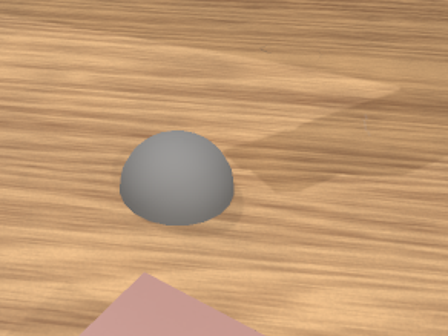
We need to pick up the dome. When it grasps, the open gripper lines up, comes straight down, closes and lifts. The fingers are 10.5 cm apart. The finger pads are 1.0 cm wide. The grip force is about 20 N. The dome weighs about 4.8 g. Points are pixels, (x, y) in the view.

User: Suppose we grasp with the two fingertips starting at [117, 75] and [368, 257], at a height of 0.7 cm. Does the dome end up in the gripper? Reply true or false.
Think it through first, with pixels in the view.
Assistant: Way in: clear.
The fingers overlap it by 0.6 cm from their tips.
They meet a corner or a slope.
That's too steep for friction to hold.
Answer: false
